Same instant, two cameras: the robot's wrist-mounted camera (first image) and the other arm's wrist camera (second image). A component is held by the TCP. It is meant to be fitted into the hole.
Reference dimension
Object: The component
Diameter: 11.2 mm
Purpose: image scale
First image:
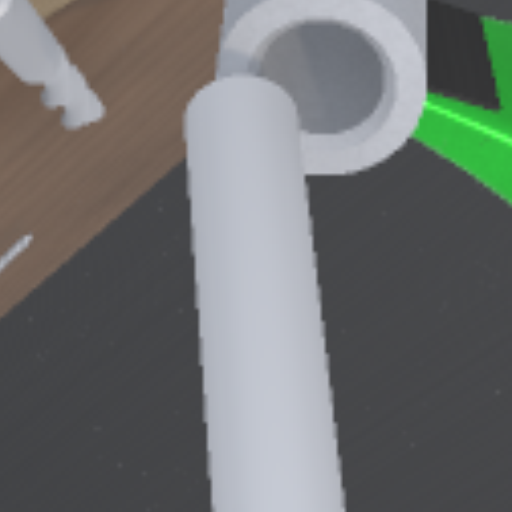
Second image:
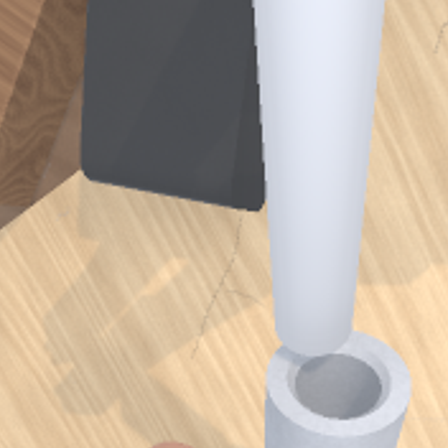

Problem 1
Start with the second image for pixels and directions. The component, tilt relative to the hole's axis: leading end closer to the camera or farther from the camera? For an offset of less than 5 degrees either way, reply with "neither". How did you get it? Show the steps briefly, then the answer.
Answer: If it were straight, the component would be seen about 47° from end-on
It's seen about 37° from end-on
Its tail end leans 47 - 37 = 10° closer to the camera, so its leading end points farther from the camera
Answer: farther

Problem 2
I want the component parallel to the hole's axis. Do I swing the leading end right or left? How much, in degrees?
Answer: 3 degrees left

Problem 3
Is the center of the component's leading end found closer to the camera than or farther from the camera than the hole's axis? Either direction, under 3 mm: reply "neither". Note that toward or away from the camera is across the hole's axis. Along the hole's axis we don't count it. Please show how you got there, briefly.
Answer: The second image: leading end at (313, 328), hole at (339, 379)
The first image: leading end at (240, 112), hole at (321, 88)
Let g be the gap along the axis, d the offset away from the second image's camera, and s the offset to the right in the second image
s ≈ -4.6 mm
In the second image it looks 6.6 mm out along the axis: 0.69 g + 0.72 d + 0.02 s = 6.6
In the first image it looks 2.9 mm out along the axis: 0.58 g - 0.34 d - 0.74 s = 2.9
Solving: g = 2.9 mm, d = 6.5 mm
Answer: farther

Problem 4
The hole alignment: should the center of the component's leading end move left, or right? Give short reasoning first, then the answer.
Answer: Leading end at (313, 328), hole at (339, 379)
Gap along the axis ≈ 3.0 mm
Pushed straight in, it lands at (311, 343)
Its miss has a component of 31.3 px left
Scale that way ≈ 6.83 px/mm
Offset = 31.3 / 6.83 = 4.6 mm
Answer: right
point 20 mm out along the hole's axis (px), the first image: (311, 226)
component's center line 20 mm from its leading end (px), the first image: (255, 273)
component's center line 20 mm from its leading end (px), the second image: (315, 225)
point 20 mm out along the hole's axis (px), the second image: (356, 263)
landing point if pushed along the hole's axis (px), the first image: (242, 93)

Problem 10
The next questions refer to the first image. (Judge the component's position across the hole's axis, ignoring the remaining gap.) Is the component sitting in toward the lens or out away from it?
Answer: out

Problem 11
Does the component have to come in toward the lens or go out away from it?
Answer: in

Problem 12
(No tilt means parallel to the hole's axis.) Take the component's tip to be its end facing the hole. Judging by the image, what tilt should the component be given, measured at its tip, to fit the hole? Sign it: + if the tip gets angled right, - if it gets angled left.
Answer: 9°

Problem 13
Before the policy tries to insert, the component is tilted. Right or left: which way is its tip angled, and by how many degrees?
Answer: Left, 9 degrees
